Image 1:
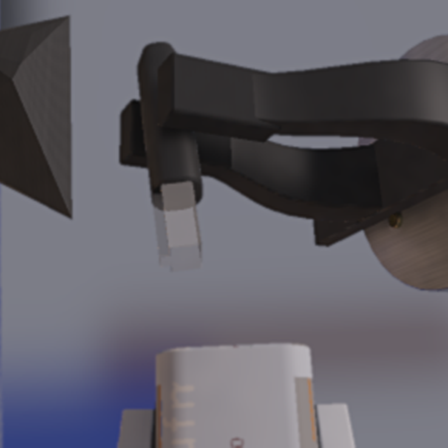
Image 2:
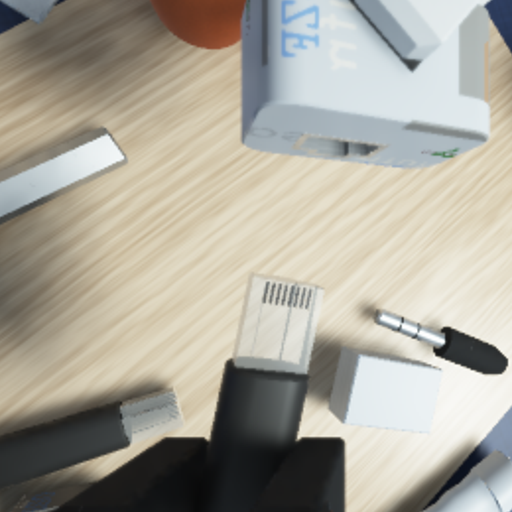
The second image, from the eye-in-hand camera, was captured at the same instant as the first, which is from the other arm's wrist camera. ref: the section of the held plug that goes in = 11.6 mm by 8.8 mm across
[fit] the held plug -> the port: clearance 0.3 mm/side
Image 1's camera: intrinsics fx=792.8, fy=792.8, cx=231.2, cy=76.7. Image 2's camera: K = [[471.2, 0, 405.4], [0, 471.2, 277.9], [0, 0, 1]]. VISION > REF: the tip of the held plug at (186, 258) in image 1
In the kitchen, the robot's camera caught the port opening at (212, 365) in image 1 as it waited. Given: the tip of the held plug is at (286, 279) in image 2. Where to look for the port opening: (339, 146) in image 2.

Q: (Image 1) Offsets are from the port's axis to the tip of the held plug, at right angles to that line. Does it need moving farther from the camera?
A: No.
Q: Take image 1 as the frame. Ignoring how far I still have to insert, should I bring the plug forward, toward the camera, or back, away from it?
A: I should bring it forward.
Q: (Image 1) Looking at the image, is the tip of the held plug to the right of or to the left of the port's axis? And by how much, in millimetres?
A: Left, 4.7 mm
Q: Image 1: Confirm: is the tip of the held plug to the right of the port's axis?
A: No
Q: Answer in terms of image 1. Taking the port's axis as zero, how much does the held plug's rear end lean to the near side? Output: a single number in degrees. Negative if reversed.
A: -10
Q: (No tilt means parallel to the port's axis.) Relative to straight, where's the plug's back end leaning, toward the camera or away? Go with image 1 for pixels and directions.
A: It's leaning away from the camera.
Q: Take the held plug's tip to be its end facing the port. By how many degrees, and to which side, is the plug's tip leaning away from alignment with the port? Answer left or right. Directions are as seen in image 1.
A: 6 degrees, right
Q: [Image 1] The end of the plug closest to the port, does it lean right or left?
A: It leans right.
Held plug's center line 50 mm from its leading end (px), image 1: (160, 72)
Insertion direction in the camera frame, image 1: [0.05, 0.88, -0.47]
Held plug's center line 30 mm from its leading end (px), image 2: (251, 451)
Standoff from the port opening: 22.2 mm
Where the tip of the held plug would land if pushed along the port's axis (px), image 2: (286, 148)
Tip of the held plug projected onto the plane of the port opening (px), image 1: (188, 372)
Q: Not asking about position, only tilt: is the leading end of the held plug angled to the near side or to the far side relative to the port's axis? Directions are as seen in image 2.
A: Near side
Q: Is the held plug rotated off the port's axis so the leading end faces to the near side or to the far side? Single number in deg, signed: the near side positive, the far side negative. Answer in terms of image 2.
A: 4
